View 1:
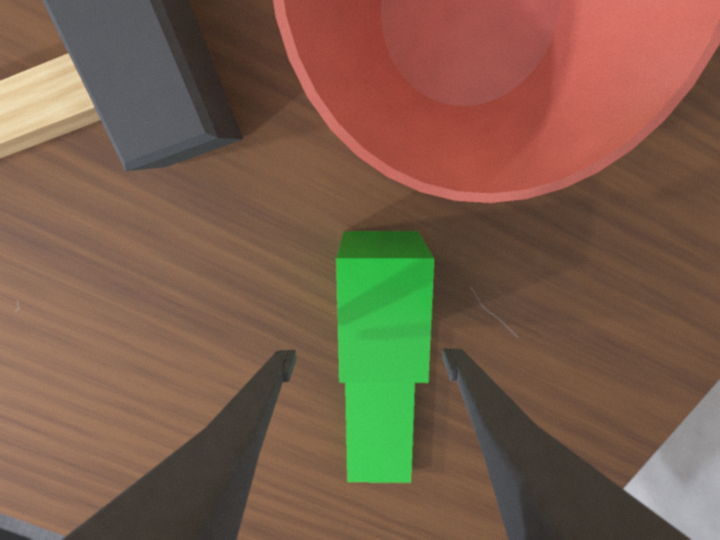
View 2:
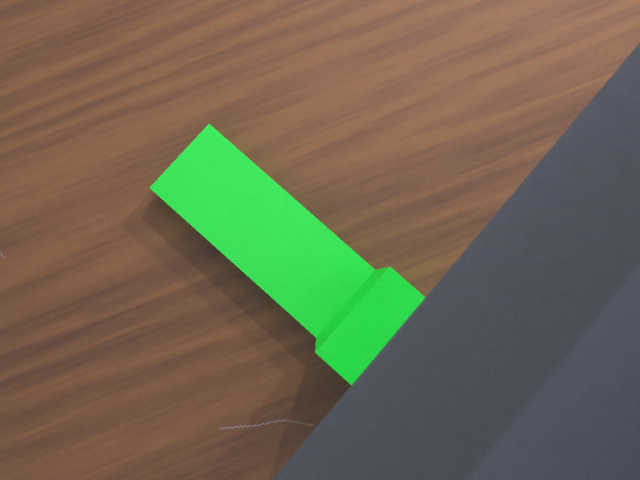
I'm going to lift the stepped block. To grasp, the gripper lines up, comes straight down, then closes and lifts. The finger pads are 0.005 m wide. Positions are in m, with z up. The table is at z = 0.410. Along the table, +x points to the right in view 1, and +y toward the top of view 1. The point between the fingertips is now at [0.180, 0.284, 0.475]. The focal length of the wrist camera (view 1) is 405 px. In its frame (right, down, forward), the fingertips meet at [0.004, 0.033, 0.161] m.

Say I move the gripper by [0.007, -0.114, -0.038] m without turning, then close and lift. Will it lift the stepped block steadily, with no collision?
No

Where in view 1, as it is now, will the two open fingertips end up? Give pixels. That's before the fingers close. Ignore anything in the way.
[328, 500] and [430, 500]

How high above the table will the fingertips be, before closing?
0.027 m

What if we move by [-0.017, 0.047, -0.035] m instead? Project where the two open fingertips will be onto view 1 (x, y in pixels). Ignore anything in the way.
[267, 222] and [396, 220]

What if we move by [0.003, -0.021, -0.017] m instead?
[310, 377] and [438, 376]

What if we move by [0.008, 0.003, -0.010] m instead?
[318, 336] and [457, 335]

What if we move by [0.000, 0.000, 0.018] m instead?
[288, 378] and [451, 377]
